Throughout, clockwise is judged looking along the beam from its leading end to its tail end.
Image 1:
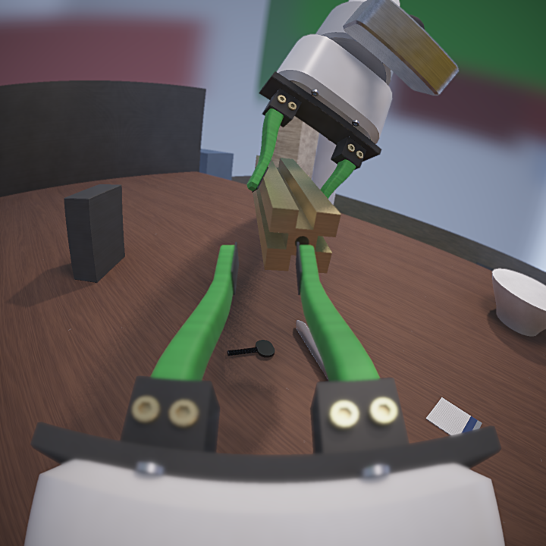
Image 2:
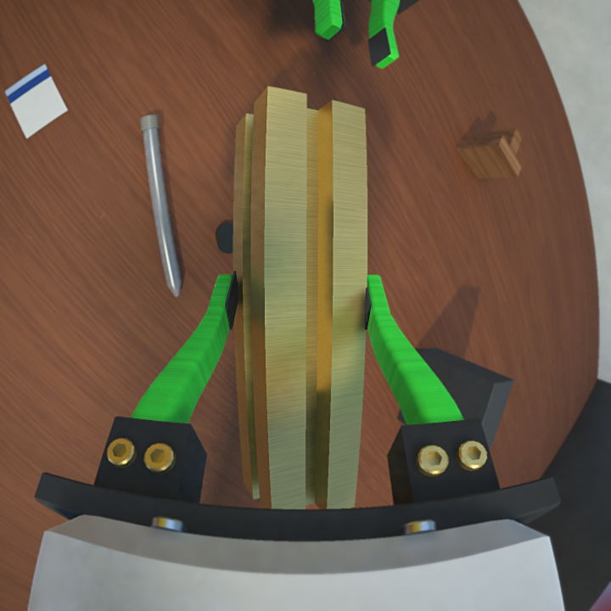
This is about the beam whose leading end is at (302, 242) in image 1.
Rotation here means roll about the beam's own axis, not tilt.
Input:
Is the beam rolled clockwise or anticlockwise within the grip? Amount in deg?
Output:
anticlockwise, 26 deg

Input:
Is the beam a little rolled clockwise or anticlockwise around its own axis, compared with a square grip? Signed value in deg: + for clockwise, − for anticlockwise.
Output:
-26
